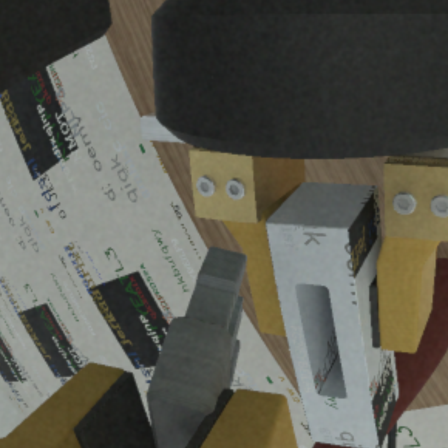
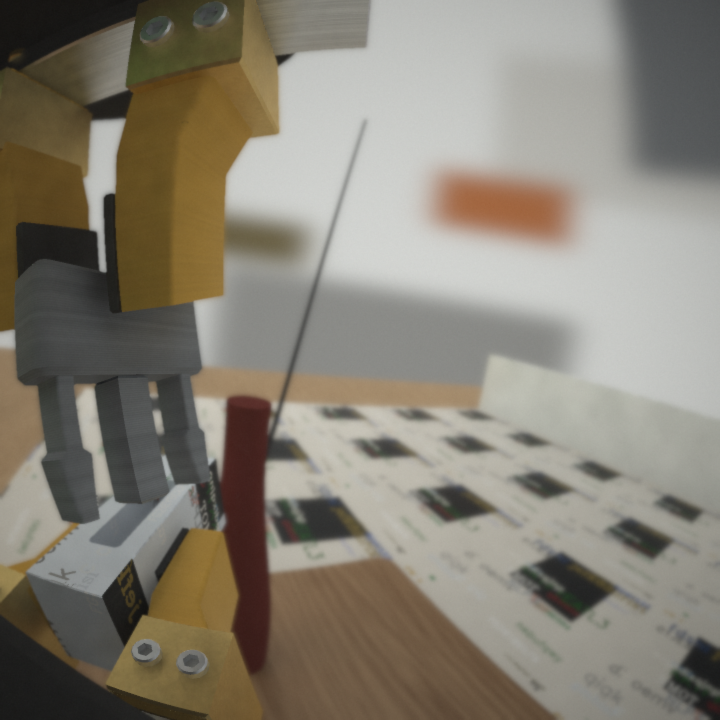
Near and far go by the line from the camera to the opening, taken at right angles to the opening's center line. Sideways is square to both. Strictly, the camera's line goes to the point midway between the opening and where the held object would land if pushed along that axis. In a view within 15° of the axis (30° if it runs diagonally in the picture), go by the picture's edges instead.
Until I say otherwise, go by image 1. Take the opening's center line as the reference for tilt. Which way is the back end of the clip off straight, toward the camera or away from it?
Away from the camera, by 3.7°.
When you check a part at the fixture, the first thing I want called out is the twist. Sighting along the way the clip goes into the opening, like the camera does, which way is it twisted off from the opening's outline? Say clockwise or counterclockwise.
clockwise
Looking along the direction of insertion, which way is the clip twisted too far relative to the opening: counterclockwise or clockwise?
clockwise
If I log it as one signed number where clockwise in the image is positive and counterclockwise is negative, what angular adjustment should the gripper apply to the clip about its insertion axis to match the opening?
-18.8°
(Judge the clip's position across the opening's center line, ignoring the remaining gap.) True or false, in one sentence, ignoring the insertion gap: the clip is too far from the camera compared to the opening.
False, it is not too far from the camera.
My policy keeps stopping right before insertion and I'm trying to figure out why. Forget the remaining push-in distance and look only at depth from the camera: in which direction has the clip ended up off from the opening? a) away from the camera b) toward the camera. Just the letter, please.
b
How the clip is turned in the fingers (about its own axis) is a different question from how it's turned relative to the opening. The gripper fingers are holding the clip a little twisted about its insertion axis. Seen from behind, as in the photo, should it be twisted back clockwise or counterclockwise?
Counterclockwise
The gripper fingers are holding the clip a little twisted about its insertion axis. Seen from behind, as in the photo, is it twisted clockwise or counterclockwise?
Clockwise
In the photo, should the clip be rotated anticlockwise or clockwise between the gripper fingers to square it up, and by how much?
It should be rotated 19.1° anticlockwise between the fingers.
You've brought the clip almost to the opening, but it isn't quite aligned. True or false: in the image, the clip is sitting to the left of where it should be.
True
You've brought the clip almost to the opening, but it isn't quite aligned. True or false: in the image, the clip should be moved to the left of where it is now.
False
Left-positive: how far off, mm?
23.0 mm
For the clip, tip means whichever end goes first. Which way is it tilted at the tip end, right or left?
left
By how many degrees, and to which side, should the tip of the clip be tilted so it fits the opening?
16.5° to the right
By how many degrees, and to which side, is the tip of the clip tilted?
16.5° to the left
